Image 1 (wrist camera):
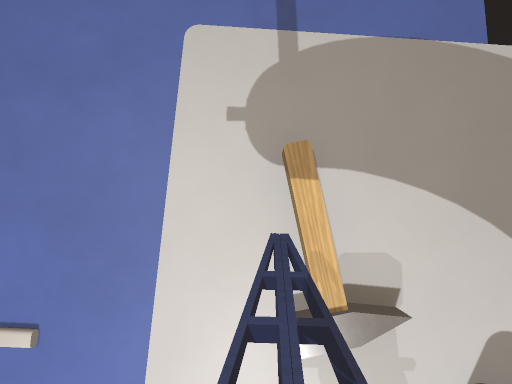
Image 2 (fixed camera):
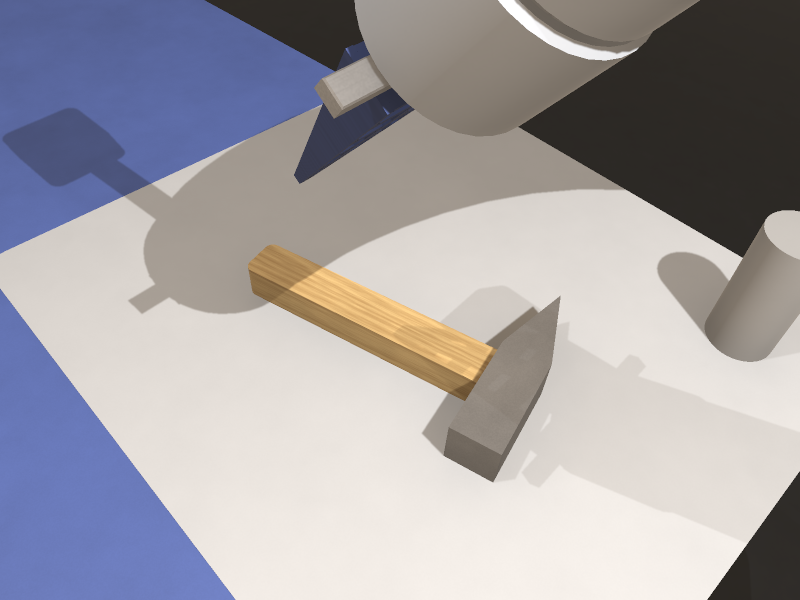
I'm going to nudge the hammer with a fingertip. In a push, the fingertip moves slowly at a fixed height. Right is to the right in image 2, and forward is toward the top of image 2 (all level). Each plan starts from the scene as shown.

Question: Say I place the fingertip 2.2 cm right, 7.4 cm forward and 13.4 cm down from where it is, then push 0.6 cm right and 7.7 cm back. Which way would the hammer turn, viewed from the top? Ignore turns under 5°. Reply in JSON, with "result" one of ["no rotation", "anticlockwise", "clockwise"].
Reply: {"result": "anticlockwise"}

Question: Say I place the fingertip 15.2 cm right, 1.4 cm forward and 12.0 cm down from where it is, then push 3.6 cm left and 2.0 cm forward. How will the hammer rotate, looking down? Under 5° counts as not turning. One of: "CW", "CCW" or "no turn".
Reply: CCW

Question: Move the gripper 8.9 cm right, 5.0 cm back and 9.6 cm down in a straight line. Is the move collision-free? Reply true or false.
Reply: true
